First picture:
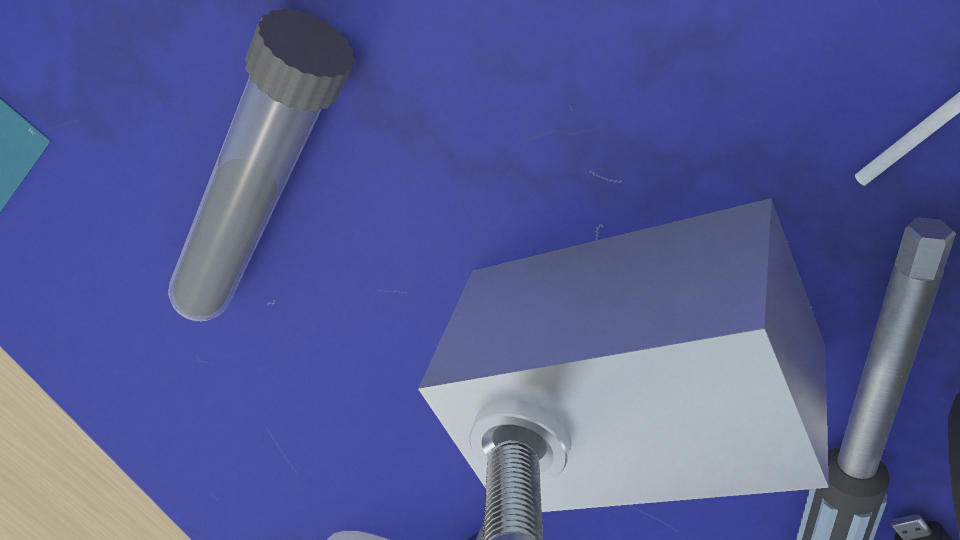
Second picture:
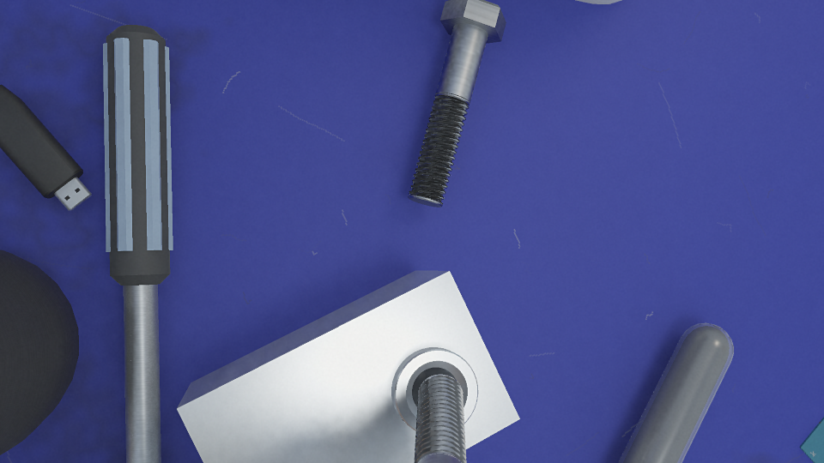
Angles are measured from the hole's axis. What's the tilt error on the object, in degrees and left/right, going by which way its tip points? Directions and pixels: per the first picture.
9° left
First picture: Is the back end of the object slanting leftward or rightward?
It slants rightward.
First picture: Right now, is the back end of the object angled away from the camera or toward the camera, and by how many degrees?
Toward the camera, 23 degrees
